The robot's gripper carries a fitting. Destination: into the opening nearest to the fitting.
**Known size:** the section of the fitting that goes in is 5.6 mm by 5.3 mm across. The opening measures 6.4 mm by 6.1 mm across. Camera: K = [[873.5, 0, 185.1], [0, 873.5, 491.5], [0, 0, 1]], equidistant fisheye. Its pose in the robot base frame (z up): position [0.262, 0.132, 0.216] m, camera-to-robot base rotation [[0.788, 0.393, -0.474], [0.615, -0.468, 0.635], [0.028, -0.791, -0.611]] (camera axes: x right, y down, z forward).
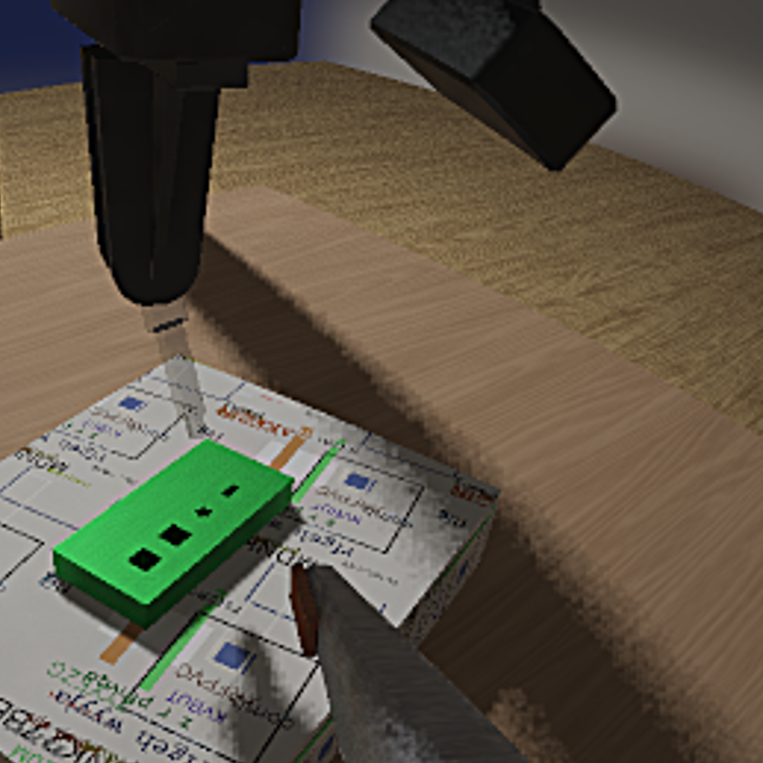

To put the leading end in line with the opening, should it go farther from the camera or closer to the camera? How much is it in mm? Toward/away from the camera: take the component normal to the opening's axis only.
Farther, 1.3 mm
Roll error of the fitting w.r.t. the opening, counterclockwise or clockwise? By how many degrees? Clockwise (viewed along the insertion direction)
Can't tell exactly from this view: probably between 51.0° clockwise and 10.0° counterclockwise. A closer look or another angle would help.
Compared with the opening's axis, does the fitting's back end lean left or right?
Left
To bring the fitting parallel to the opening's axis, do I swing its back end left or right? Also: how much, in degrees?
Right, 16.2°
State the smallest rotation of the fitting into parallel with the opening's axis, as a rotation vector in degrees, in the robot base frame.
[0, 20, 0]
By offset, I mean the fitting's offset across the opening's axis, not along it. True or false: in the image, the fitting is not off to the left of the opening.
False
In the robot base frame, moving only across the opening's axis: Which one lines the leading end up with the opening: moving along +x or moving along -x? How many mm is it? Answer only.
+x, 1.6 mm
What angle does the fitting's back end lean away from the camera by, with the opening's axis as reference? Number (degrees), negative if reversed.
11.7
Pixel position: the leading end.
(197,436)
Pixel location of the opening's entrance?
(203,512)
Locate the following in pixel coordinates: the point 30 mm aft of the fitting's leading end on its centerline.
(171,339)
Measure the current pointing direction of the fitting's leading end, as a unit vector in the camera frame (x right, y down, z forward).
[0.24, 0.88, 0.41]
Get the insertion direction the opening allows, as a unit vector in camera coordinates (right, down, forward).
[-0.03, 0.79, 0.61]
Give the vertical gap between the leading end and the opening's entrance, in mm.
29.3 mm
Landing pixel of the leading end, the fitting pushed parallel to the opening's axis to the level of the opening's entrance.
(194,514)
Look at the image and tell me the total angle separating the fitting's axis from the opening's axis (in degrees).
19.9°
